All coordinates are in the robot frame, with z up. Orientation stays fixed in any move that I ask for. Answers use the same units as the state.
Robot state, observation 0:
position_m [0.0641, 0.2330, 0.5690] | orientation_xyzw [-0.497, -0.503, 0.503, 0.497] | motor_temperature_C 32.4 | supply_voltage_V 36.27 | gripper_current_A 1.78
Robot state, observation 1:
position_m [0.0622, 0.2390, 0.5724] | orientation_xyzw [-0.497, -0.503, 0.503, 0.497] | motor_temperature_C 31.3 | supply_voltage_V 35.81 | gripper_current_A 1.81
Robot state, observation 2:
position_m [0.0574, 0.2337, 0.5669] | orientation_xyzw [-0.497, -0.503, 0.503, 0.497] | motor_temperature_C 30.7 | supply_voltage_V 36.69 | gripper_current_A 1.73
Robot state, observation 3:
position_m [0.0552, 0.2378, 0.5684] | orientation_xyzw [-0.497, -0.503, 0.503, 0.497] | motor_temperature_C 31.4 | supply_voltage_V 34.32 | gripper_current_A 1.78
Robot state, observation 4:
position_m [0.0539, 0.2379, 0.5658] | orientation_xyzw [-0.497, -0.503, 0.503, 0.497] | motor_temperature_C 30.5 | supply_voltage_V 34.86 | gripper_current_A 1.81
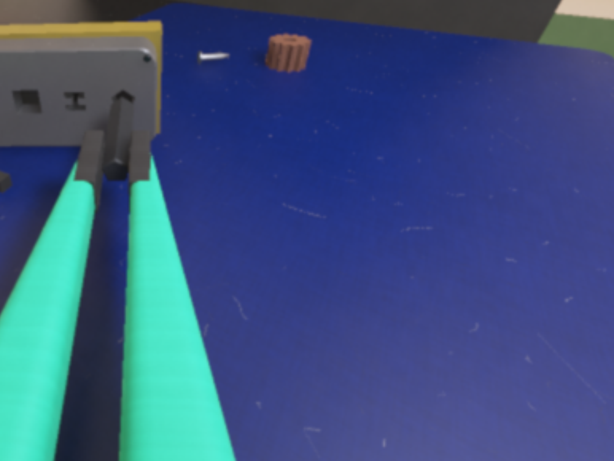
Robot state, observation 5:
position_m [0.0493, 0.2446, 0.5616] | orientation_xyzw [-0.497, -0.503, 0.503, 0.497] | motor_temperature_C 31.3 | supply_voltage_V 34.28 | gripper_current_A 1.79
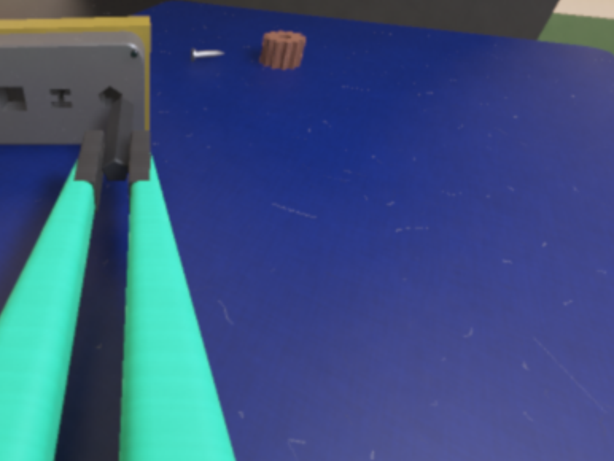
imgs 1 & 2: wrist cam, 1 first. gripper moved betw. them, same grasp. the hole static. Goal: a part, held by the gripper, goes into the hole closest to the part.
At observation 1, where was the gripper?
[0.0622, 0.2390, 0.5724]
